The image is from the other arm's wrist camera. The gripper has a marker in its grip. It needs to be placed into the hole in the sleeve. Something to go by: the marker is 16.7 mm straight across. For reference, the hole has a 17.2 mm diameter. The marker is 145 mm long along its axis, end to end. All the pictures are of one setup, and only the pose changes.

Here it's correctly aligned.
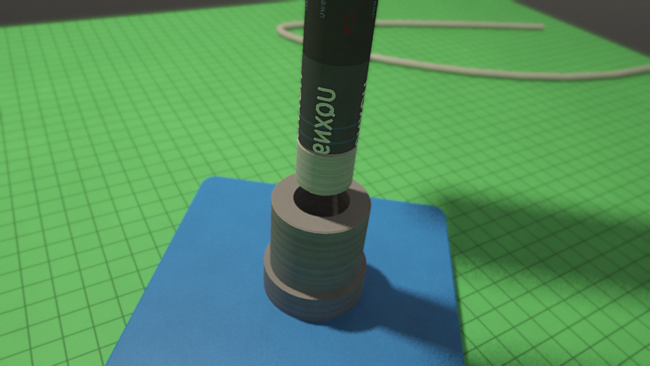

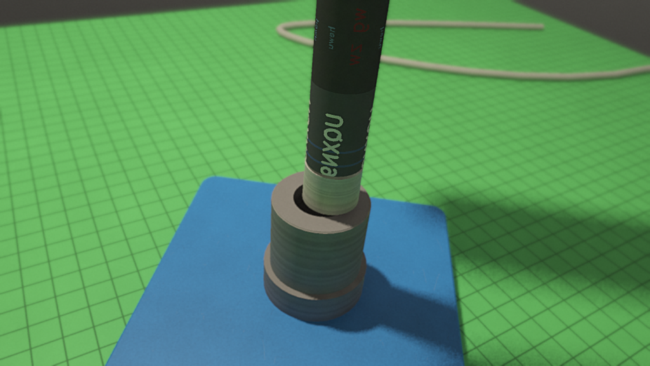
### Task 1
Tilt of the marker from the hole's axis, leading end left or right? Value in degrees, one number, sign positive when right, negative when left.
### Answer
0
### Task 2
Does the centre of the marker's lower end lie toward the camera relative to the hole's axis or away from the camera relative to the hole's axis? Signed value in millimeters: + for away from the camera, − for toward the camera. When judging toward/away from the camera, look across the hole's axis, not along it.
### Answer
0
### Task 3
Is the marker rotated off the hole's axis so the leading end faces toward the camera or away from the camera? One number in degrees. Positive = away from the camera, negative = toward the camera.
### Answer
0

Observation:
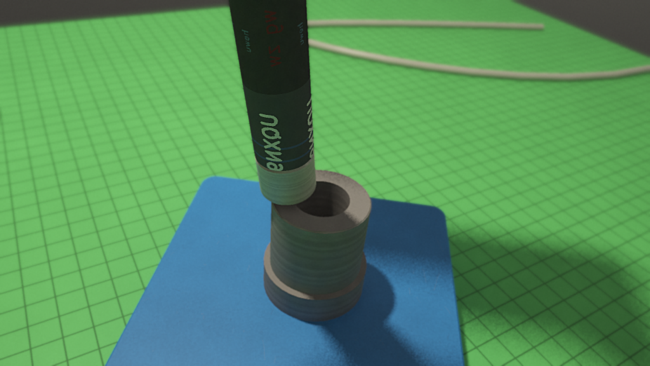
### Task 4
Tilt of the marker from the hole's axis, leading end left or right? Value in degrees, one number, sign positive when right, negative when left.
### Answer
6
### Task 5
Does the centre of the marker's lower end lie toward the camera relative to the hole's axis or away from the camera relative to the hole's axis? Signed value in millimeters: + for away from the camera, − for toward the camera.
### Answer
1
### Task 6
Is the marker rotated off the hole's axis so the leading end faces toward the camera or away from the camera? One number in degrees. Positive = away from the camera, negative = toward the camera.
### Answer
9

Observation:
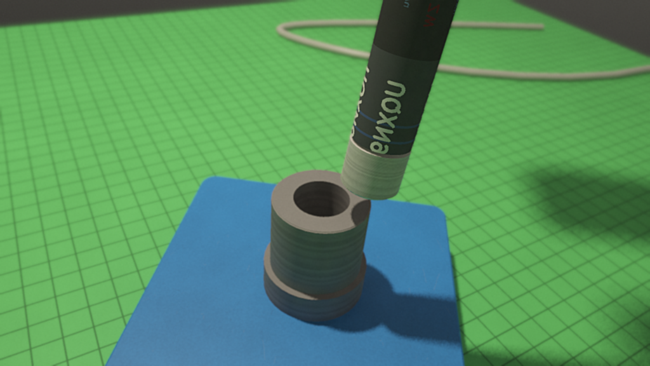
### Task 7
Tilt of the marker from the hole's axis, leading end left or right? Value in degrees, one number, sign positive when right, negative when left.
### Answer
-5
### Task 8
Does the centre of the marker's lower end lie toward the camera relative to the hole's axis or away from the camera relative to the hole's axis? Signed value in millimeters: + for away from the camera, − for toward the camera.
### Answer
-4
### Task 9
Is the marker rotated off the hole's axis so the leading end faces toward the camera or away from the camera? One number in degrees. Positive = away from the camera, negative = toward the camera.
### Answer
-7

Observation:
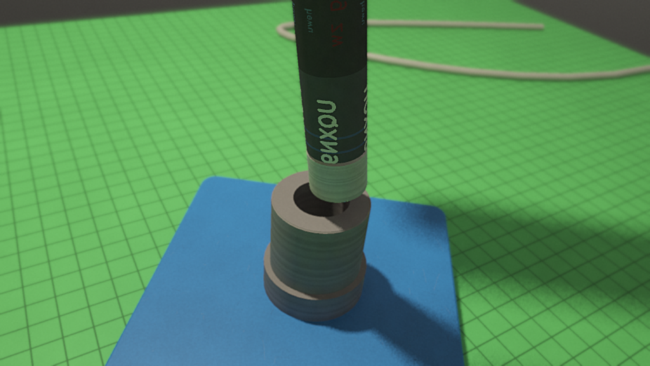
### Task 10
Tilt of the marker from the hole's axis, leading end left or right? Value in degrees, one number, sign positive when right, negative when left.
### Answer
8
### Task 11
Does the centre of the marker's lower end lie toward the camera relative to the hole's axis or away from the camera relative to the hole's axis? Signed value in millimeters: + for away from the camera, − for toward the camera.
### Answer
-1
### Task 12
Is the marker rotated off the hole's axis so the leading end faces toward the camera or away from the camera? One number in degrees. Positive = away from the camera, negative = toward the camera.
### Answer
3

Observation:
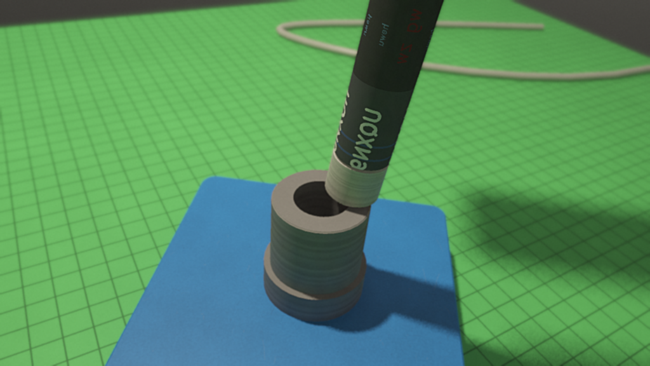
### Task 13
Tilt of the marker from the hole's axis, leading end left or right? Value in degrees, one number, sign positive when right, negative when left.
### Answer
-6
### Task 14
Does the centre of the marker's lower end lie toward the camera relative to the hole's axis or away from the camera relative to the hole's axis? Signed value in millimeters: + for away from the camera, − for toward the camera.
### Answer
4
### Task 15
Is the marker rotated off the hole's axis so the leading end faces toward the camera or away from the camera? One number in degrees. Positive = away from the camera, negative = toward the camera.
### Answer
1

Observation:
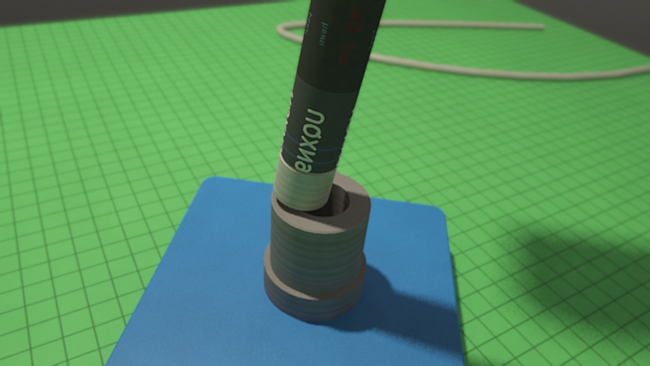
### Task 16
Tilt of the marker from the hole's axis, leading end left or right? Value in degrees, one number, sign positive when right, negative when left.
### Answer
-8
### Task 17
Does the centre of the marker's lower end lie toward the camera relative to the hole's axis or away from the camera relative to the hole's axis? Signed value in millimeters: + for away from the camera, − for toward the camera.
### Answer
0
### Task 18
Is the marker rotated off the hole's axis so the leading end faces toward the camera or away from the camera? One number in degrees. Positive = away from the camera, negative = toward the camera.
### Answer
1

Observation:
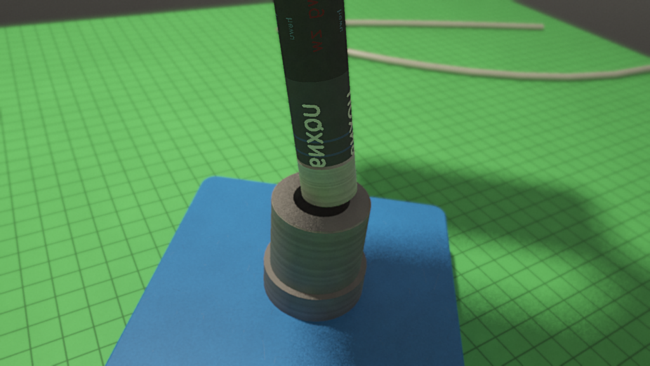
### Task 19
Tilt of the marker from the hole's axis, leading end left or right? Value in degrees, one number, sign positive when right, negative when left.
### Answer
10
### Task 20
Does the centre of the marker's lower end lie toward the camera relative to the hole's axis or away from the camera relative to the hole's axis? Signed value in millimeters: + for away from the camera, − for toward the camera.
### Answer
1
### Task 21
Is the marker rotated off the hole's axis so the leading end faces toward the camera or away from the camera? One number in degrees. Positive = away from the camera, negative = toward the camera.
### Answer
-2
